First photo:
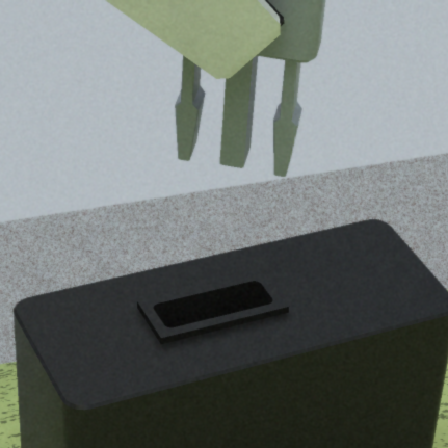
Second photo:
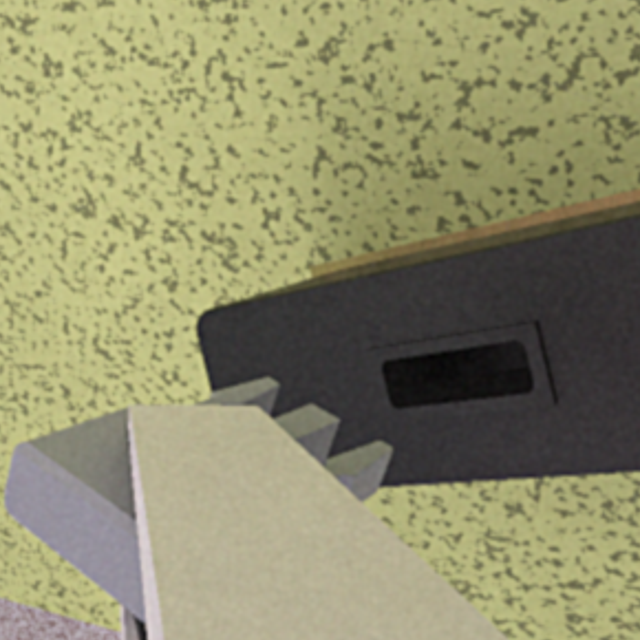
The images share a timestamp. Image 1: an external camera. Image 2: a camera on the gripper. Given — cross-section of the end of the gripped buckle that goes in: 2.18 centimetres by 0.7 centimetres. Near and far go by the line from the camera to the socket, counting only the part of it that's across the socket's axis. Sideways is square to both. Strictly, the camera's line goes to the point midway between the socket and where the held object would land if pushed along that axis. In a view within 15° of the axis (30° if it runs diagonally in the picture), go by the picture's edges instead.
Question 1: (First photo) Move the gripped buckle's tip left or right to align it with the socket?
left
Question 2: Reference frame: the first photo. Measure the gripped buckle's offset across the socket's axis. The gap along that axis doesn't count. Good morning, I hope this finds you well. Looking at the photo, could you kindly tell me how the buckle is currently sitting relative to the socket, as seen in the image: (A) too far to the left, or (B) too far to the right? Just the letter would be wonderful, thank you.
B
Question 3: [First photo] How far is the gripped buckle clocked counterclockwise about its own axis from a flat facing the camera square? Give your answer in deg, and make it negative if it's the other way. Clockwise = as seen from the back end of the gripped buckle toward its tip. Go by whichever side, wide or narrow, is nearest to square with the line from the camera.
-8
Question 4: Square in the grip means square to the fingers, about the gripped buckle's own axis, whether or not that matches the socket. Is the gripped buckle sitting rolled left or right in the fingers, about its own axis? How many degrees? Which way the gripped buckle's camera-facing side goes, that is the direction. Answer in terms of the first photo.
left, 12°
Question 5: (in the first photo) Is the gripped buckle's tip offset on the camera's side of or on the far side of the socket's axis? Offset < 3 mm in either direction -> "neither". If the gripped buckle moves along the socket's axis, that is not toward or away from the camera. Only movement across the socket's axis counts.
neither
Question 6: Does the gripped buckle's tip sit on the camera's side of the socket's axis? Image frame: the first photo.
no
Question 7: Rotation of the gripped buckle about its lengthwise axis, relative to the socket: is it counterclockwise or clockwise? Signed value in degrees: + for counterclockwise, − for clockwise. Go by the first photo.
-35
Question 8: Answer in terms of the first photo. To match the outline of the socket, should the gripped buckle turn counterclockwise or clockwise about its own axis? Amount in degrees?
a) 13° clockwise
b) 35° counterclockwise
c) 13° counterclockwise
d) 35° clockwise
b
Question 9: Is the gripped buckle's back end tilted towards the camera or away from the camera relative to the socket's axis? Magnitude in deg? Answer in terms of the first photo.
towards, 1°
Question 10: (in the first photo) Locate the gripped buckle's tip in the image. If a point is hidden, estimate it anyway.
[235, 157]
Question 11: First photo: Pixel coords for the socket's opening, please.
[213, 303]
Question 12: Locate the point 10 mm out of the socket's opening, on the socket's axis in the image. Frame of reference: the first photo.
[215, 262]
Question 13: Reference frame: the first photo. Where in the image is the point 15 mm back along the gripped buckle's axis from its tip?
[240, 85]
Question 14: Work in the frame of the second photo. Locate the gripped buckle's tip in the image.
[319, 433]
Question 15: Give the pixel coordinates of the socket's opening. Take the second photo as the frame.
[454, 376]
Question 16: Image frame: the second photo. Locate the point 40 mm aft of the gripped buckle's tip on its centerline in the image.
[114, 523]
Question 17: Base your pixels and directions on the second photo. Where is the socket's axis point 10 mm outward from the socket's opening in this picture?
[422, 391]
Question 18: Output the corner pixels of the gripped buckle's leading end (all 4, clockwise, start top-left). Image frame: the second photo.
[266, 376], [393, 448], [375, 494], [252, 420]
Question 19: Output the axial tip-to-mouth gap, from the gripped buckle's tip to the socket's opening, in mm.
32.8 mm
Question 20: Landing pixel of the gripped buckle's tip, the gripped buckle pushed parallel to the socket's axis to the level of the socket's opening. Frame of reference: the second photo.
[436, 377]
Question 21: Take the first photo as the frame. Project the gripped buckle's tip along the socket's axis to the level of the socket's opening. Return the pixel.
[227, 300]
